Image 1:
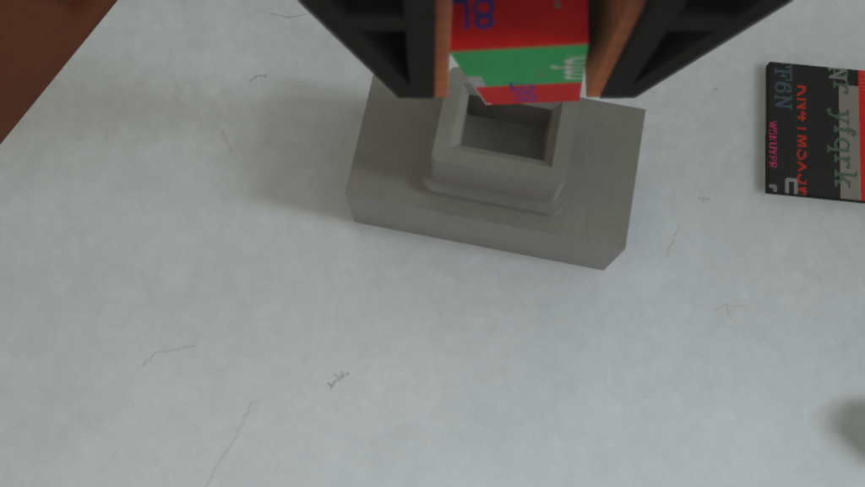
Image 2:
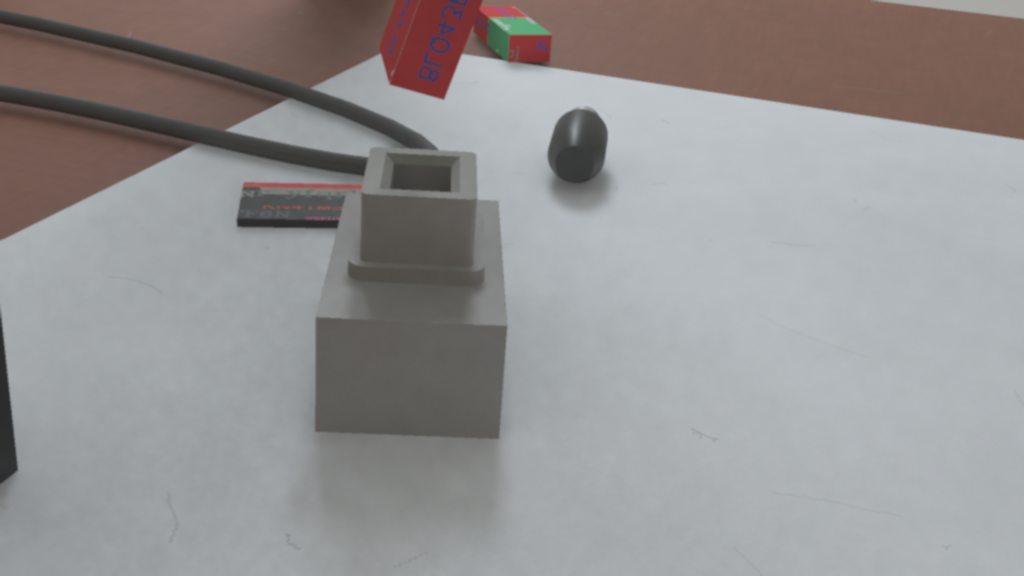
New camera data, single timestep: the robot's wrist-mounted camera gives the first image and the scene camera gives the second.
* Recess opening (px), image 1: (506, 124)
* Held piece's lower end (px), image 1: (531, 73)
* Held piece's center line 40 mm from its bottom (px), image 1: (519, 14)
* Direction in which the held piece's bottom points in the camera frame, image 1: [0.16, -0.04, 0.99]
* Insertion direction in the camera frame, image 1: [0.00, 0.24, 0.97]
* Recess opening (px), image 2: (421, 171)
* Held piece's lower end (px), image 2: (410, 73)
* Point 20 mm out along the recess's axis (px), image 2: (426, 57)
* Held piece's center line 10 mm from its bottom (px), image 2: (430, 19)
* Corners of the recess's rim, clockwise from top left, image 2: (393, 155), (451, 158), (451, 189), (389, 186)
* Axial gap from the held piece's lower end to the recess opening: 17 mm
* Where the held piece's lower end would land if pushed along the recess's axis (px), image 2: (407, 167)
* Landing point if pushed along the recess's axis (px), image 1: (520, 113)
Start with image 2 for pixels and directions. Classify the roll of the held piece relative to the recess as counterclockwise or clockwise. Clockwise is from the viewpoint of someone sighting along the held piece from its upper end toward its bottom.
Counterclockwise
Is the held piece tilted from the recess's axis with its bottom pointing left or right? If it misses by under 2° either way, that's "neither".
Left
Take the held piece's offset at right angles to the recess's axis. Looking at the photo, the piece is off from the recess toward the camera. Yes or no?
No
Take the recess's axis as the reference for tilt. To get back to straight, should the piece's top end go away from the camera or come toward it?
Away
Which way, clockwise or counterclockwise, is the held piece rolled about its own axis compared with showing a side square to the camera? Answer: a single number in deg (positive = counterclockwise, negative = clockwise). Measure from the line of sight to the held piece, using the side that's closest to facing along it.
15
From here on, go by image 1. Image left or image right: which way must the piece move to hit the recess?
Image left
